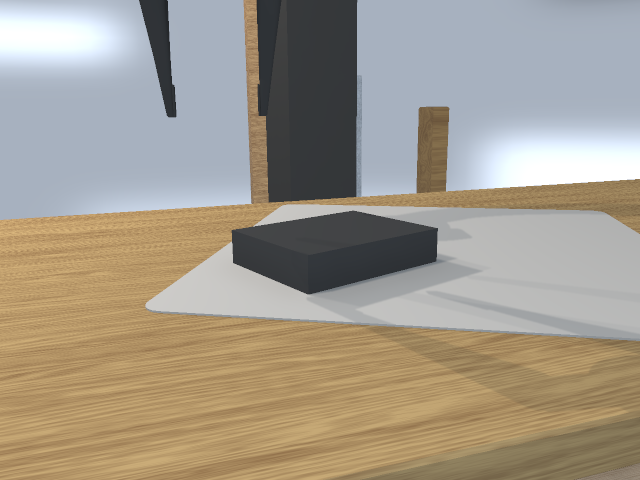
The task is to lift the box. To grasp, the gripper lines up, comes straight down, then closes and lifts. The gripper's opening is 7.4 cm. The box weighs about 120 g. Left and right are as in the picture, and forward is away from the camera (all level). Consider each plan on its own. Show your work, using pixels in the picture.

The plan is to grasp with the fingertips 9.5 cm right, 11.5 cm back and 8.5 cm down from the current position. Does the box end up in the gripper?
Open fingertips: (273, 236) and (371, 232)
Their height above the table: 4.1 cm
Way in: clear.
Between the pads: nothing. They close 1.1 cm short of it.
Answer: No.

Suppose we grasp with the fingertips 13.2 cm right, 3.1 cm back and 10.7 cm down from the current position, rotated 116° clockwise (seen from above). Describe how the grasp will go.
Open fingertips: (352, 246) and (373, 228)
Their height above the table: 1.9 cm
Way in: a finger hits the box at (355, 235).
Answer: A finger hits the box on the way in.

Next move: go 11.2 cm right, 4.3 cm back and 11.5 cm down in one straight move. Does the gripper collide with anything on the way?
Path of the gripper's tip: (217, 116) to (342, 248)
Height above the table: 12.6 cm to 1.2 cm
After 13.9 cm, a finger hits the box at (278, 229).
Answer: Yes
